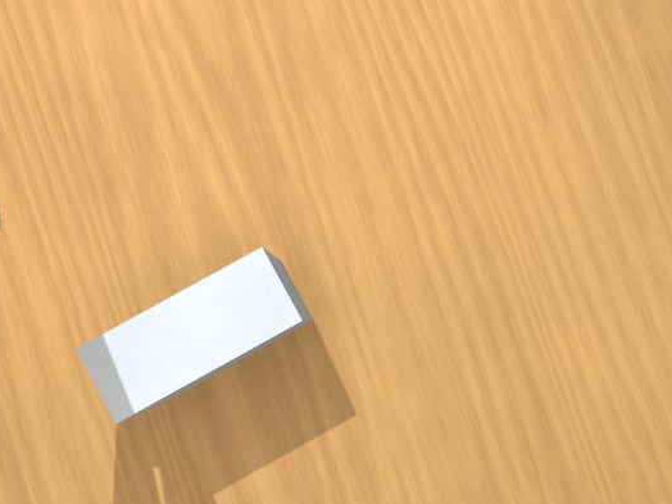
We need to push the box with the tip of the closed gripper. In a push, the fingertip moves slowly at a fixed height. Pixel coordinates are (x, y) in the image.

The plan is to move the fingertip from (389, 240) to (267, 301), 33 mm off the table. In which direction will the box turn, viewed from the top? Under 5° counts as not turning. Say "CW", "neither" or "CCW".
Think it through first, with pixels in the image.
In the image, it goes mostly left.
The center of mass is at (209, 332). Projected to the push's height, it's at (200, 333).
The push's line passes through the center of mass.
Pushing left, through the center of mass, slides it with almost no turn.
Answer: neither
